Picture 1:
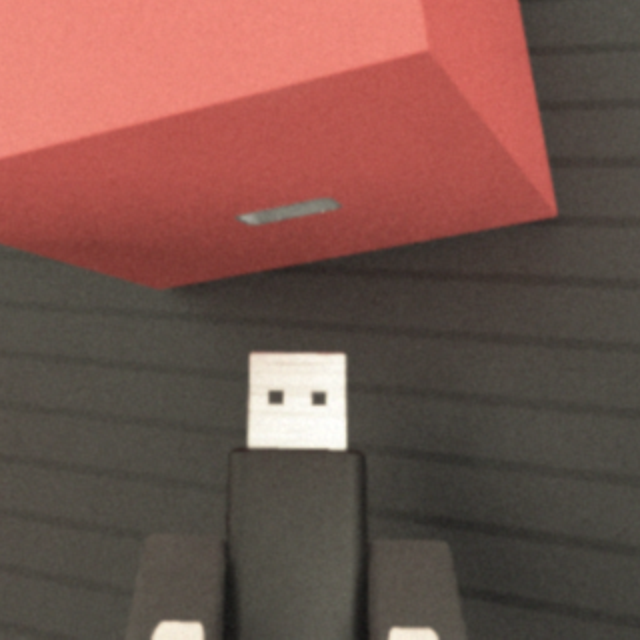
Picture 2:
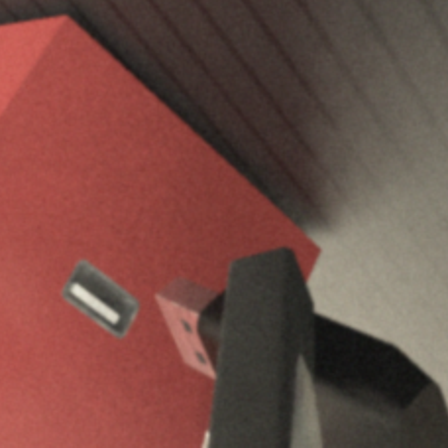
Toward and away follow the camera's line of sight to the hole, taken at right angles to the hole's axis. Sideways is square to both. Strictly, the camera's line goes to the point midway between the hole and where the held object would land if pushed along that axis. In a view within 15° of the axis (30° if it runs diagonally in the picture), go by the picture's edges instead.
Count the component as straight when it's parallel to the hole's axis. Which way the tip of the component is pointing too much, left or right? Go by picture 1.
It points too much to the right.
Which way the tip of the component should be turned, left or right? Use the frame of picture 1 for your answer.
It should be turned to the left.
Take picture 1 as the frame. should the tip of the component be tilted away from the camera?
no
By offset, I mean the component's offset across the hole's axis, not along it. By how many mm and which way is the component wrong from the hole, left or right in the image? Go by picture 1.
1 mm left
